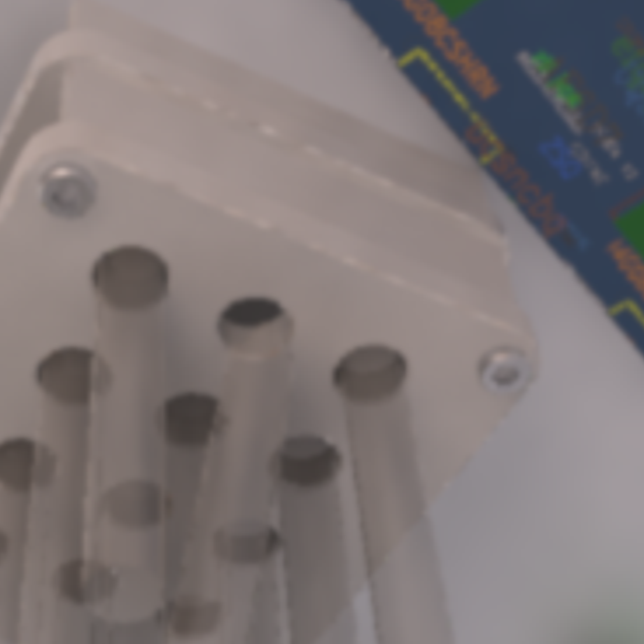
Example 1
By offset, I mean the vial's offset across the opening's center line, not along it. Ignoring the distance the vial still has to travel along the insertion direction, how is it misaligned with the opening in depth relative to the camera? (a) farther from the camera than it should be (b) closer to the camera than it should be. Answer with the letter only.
b
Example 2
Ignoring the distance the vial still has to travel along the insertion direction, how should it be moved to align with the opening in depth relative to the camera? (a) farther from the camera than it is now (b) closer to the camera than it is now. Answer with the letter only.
a
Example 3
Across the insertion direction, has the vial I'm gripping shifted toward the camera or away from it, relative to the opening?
It has shifted toward the camera.
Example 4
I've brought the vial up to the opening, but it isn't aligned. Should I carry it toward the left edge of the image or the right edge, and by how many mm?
The left edge, 1.8 mm
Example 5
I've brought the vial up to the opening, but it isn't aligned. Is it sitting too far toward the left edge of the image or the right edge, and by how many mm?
The right edge, 1.8 mm
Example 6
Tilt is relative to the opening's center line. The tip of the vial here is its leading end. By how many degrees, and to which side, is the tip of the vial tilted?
10° to the right
